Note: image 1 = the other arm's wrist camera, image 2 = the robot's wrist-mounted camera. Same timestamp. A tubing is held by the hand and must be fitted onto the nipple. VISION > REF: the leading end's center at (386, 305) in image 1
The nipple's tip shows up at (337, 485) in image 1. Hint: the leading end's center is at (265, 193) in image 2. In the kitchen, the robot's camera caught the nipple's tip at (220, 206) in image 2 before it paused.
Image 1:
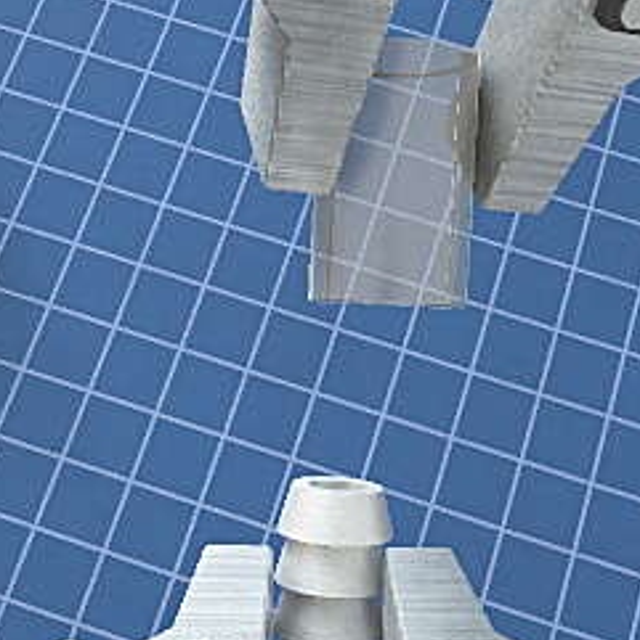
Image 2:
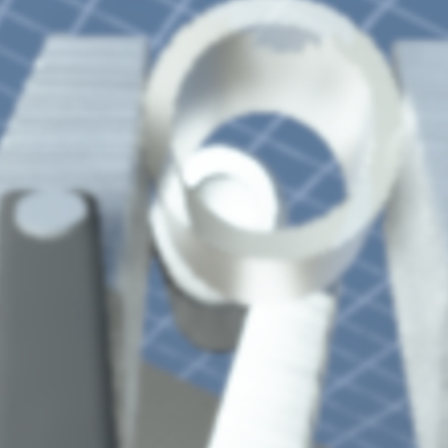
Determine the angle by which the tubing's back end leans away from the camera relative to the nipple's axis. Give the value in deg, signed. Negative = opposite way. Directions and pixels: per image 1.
0.5
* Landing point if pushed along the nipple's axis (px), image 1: (374, 488)
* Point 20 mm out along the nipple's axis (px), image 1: (346, 336)
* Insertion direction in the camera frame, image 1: [-0.06, 1.00, 0.06]
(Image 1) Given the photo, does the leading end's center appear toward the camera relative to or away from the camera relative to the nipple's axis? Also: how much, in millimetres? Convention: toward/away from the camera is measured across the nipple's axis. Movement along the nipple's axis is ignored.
Toward, 0.5 mm
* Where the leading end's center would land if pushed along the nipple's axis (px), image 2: (259, 228)
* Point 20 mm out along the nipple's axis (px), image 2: (220, 176)
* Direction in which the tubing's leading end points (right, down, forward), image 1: [-0.05, 1.00, 0.05]
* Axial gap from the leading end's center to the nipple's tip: 24.6 mm
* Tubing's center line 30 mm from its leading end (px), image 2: (272, 128)
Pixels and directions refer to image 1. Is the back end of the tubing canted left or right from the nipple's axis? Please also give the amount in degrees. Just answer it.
Left, 0.7°
